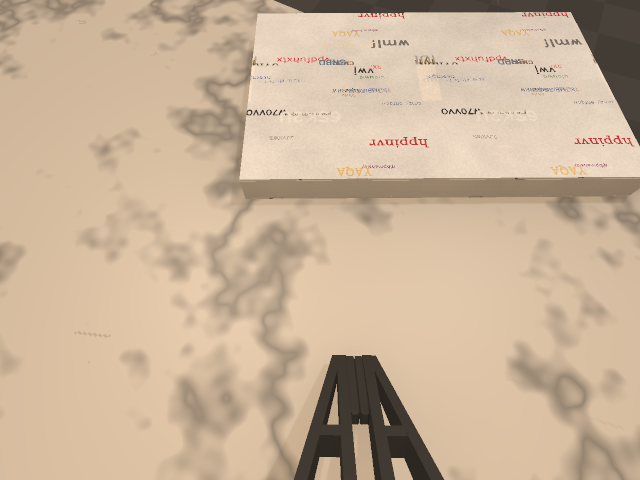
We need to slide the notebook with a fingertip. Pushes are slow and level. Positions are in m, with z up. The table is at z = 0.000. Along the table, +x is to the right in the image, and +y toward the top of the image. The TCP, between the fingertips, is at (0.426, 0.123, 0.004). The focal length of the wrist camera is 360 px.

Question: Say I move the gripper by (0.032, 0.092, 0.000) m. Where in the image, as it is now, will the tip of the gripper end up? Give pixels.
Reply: (421, 128)

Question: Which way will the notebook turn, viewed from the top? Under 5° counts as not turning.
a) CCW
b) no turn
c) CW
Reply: b
